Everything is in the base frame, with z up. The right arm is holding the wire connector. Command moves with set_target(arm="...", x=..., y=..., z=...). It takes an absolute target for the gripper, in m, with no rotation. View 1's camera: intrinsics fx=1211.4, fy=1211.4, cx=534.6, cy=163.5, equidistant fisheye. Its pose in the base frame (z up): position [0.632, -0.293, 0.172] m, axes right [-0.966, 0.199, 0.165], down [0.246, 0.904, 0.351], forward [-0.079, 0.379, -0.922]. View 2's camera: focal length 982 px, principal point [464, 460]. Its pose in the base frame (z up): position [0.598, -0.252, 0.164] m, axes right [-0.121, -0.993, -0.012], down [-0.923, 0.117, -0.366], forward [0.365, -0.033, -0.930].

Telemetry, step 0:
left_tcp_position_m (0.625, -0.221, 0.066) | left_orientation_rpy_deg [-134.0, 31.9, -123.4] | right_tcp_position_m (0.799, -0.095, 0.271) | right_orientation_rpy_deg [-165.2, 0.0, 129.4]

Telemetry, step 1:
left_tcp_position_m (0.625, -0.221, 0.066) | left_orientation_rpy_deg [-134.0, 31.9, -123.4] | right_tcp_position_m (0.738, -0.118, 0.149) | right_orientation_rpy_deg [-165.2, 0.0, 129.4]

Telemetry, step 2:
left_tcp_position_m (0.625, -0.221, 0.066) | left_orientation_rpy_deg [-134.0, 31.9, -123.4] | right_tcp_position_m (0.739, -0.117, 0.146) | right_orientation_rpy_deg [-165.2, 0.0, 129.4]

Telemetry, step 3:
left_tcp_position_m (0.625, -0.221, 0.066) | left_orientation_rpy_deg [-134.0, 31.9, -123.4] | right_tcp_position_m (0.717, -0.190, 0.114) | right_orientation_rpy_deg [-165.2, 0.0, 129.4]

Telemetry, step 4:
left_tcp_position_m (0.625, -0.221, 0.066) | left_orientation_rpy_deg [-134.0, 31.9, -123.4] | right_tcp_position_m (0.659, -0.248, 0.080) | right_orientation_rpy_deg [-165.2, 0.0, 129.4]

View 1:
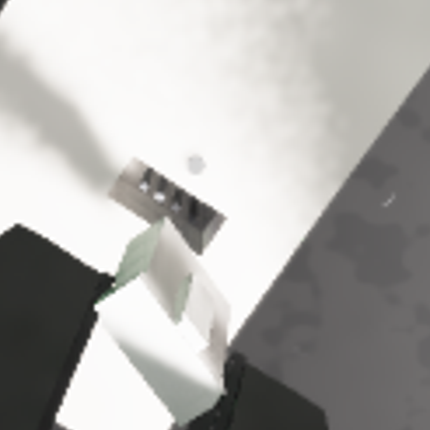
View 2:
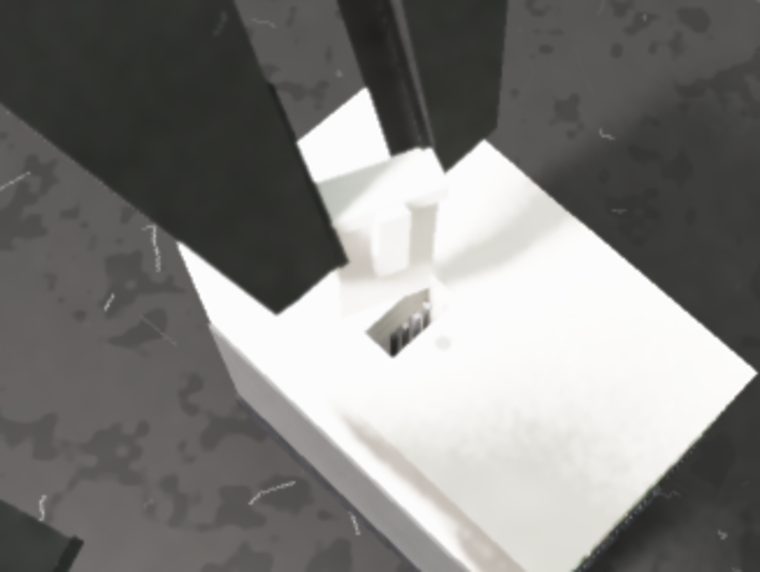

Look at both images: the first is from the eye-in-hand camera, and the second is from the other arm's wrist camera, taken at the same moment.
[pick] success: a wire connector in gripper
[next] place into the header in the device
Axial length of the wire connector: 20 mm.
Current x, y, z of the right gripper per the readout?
(0.659, -0.248, 0.080)
